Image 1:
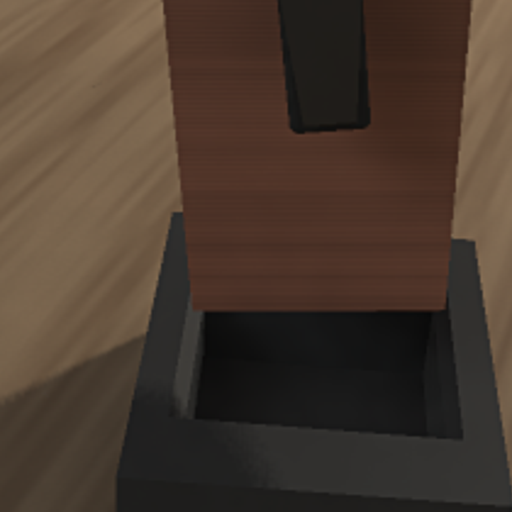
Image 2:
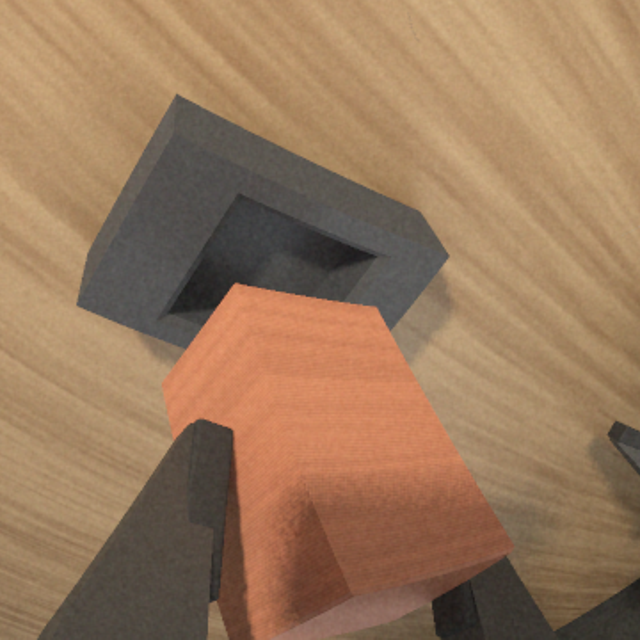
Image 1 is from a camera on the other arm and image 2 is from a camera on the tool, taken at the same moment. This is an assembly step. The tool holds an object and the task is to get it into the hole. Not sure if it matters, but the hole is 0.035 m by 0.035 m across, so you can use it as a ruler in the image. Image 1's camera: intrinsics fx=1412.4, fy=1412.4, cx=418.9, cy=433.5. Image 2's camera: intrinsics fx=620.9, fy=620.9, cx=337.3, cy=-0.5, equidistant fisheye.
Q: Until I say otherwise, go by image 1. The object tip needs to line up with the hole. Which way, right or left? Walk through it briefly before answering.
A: Tip at (318, 231), hole at (320, 348)
Gap along the axis ≈ 17.1 mm
Pushed straight in, it lands at (308, 336)
Its miss has a component of 12.9 px left
Scale that way ≈ 6.99 px/mm
Offset = 12.9 / 6.99 = 1.8 mm
Final answer: Right
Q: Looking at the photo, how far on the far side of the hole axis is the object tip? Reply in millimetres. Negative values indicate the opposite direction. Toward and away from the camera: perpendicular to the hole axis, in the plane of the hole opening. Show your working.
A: Image 1: tip at (318, 231), hole at (320, 348)
Image 2: tip at (267, 346), hole at (273, 292)
Let g be the gap along the axis, d the offset away from image 1's camera, and s the offset to the right in image 1
s ≈ -1.8 mm
In image 1 it looks 15.9 mm out along the axis: 0.84 g + 0.54 d = 15.9
In image 2 it looks 10.6 mm out along the axis: 0.64 g - 0.5 d - 0.58 s = 10.6
Solving: g = 17.1 mm, d = 2.8 mm
Final answer: 2.8
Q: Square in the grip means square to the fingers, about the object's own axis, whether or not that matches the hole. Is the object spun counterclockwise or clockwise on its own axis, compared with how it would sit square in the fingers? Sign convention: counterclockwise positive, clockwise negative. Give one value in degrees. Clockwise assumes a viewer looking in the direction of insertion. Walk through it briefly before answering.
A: Across its tip, its midline runs from (203, 231) to (431, 231)
Square in the fingers, that would run from (203, 233) to (431, 230)
So it's rolled about 1° clockwise
Final answer: -1
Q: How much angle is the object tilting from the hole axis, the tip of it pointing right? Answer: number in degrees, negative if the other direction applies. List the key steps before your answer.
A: Tip at (318, 231)
10 mm back along its center line: (318, 173)
If it were straight, that would be at (324, 165)
The difference has a component of 5.7 px left
At about 7.58 px/mm, that's 5.7 / 7.58 = 0.8 mm
Its tail end leans asin(0.8 / 10) = 5° that way, so its tip points right
Final answer: 5
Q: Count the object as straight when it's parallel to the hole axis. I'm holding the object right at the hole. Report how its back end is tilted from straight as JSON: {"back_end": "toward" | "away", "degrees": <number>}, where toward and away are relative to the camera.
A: {"back_end": "toward", "degrees": 12}
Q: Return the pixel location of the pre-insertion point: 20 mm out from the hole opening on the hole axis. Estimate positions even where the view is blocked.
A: (332, 223)
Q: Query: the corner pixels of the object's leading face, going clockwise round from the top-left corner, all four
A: (208, 160), (425, 161), (439, 310), (198, 310)
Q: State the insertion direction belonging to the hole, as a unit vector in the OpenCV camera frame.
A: [-0.13, 0.80, 0.58]
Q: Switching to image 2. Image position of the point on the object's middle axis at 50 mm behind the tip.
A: (359, 573)
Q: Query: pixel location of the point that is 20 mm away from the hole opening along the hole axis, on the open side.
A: (286, 354)
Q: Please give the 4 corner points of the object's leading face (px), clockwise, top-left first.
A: (235, 283), (370, 306), (293, 392), (165, 379)
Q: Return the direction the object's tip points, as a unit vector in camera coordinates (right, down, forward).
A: [-0.34, -0.38, 0.86]
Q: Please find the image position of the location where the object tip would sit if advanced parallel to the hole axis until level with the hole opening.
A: (258, 294)
